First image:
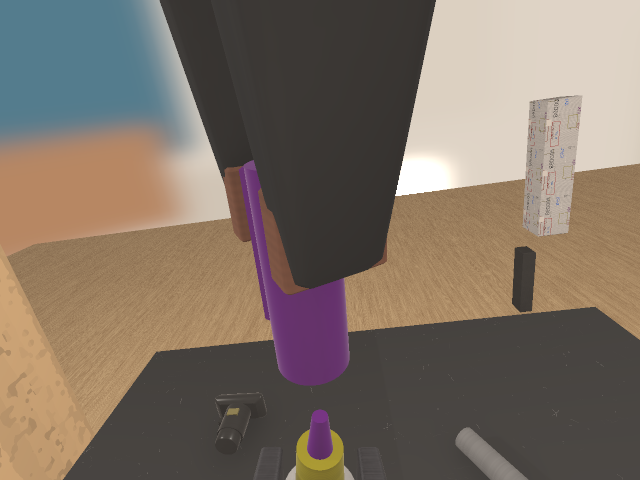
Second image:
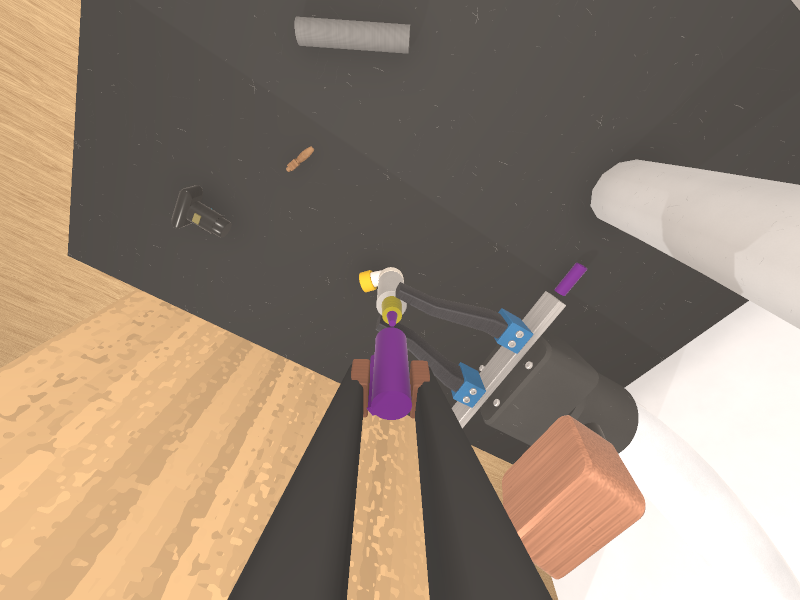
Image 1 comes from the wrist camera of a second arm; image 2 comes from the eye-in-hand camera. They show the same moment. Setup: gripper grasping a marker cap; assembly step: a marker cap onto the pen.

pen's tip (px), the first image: (320, 416)
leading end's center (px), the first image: (313, 358)
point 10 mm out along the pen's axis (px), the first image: (320, 384)
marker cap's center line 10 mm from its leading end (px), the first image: (309, 323)
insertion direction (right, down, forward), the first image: [0.00, 0.94, 0.35]
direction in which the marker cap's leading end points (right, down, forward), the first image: [0.09, 0.92, 0.39]
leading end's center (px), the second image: (391, 340)
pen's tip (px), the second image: (392, 323)
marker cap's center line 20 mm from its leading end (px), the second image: (391, 364)
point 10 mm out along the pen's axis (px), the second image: (392, 331)
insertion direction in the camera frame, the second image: [-0.03, -0.39, 0.92]
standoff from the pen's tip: 17.5 mm
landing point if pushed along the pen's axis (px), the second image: (390, 325)
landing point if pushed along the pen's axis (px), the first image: (314, 415)
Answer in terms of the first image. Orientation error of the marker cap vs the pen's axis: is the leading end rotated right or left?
right
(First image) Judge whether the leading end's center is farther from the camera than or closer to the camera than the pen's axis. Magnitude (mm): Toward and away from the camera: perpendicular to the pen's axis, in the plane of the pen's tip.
0.3 mm farther
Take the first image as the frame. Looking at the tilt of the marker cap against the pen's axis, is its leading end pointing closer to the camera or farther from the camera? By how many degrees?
2.4° farther
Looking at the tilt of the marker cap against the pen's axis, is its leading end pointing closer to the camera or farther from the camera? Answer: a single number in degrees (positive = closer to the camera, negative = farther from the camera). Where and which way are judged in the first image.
-2.4
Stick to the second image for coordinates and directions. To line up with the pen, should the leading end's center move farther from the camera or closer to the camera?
closer
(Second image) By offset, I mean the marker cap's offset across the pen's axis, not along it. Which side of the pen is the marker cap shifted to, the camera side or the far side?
The far side, 1.1 mm.
